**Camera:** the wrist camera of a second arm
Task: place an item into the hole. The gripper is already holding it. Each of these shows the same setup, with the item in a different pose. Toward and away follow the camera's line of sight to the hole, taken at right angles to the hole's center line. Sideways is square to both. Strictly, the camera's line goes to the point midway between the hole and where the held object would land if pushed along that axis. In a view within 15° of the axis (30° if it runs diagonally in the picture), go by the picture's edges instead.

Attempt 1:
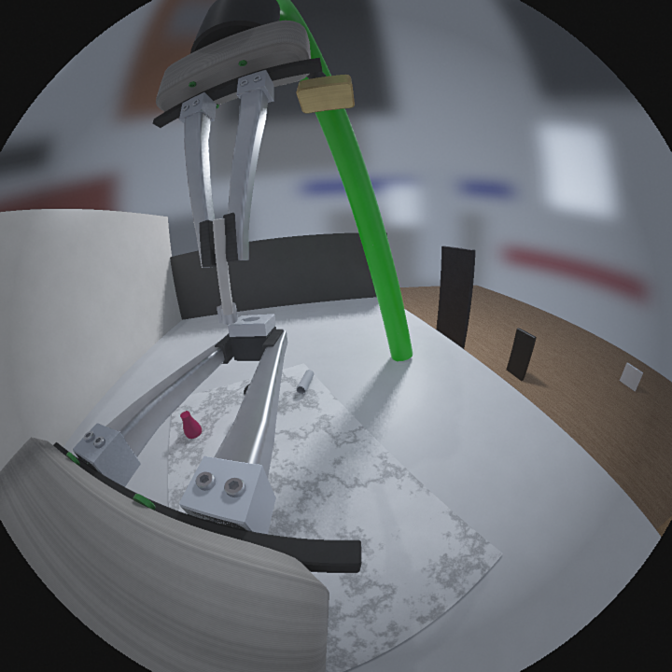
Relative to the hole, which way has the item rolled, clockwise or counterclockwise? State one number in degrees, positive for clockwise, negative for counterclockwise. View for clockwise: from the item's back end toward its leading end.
-25
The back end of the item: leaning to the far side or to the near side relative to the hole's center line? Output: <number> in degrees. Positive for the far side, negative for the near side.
-12
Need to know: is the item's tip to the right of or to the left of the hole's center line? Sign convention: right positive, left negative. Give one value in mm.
-13
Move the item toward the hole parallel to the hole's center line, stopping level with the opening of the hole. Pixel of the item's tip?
[230, 326]

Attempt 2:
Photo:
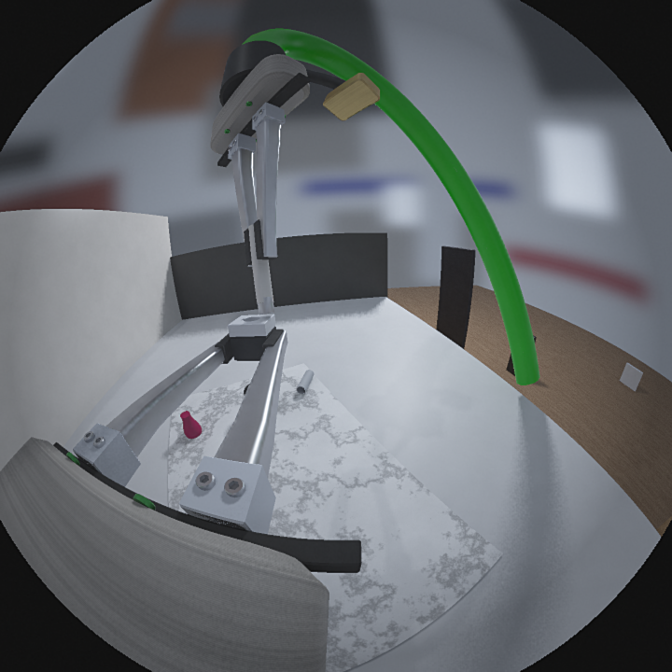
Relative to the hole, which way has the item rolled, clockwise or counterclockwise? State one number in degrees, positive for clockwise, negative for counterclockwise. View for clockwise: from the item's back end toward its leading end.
28
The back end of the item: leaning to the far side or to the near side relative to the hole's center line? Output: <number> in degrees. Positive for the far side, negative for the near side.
16
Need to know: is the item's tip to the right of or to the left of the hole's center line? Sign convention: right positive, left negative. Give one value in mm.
10
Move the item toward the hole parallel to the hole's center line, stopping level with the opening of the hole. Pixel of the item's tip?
[267, 317]

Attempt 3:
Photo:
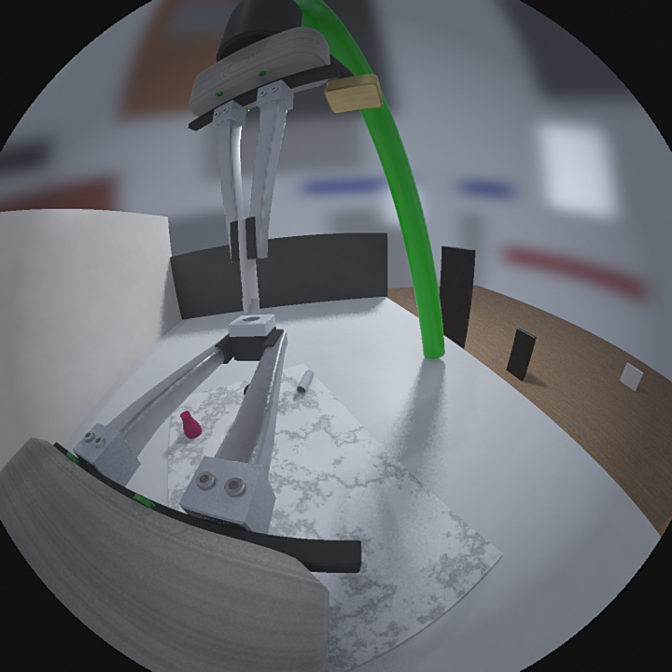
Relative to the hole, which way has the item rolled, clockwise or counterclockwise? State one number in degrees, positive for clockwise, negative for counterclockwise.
15
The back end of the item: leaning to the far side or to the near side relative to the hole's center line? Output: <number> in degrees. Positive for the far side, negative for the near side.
2
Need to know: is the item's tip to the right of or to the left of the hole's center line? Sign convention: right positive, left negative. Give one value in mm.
1
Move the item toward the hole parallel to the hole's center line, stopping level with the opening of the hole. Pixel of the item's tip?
[253, 318]

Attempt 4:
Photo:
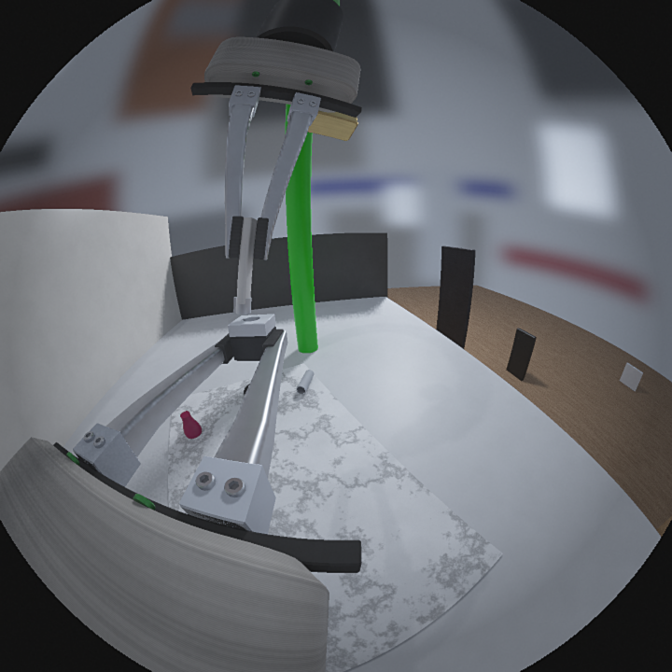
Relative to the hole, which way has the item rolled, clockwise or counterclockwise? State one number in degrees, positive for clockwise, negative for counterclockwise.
1
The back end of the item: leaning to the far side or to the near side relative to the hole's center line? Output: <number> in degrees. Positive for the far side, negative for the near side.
0
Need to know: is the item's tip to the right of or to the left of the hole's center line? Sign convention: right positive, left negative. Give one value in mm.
-5
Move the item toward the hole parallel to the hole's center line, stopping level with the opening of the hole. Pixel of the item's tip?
[244, 320]

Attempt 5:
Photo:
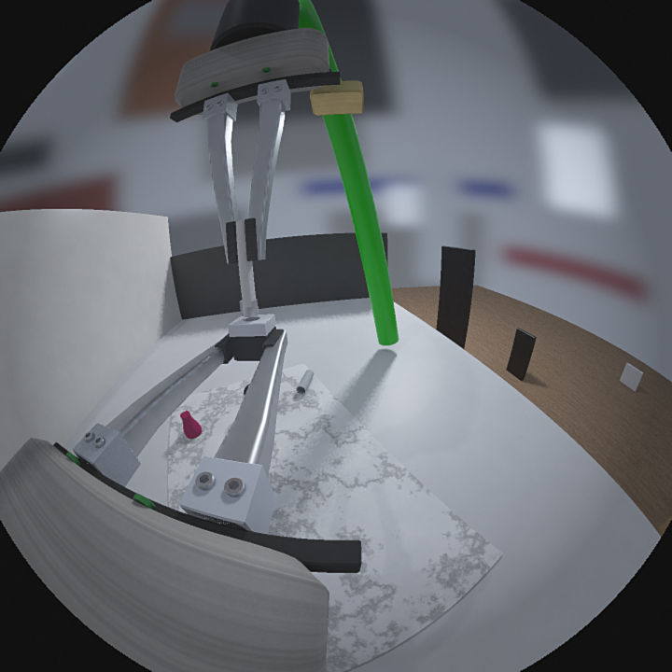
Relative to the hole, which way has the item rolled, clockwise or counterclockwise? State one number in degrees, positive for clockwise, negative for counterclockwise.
0
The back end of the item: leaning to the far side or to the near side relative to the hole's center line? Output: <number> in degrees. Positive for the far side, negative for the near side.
0
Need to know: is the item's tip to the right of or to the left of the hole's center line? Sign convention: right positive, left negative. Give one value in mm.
0
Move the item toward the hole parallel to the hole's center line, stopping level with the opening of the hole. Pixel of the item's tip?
[251, 319]

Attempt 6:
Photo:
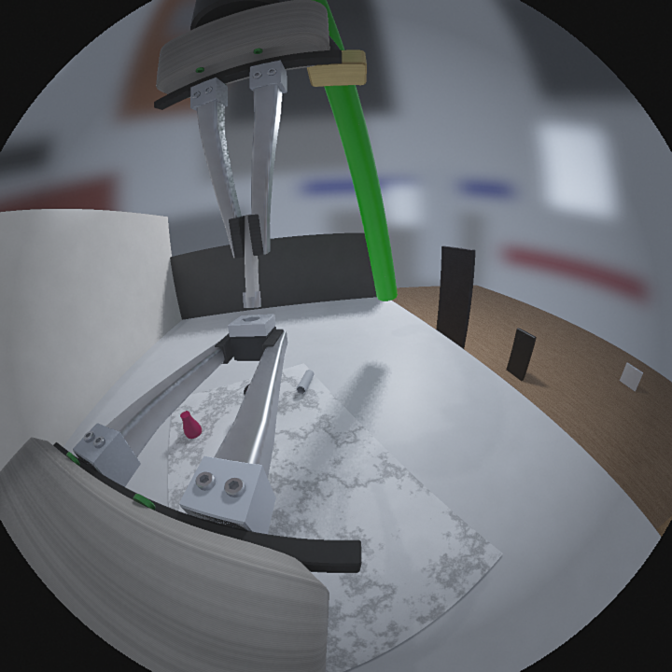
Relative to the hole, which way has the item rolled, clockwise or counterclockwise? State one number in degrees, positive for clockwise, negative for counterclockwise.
0
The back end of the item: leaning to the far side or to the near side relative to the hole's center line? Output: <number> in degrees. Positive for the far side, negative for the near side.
9
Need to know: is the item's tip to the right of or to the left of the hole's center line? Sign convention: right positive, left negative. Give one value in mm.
2
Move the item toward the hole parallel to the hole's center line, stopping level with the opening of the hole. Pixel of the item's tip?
[255, 318]

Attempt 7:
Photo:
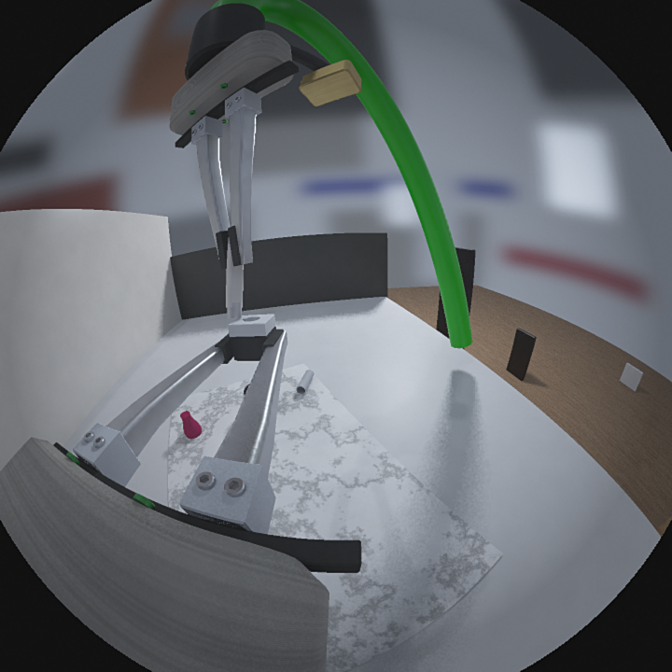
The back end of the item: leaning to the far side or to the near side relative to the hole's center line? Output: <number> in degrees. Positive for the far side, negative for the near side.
11
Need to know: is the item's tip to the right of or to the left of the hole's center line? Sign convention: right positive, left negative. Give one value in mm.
-11
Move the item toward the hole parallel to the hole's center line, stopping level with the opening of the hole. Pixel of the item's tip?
[234, 319]
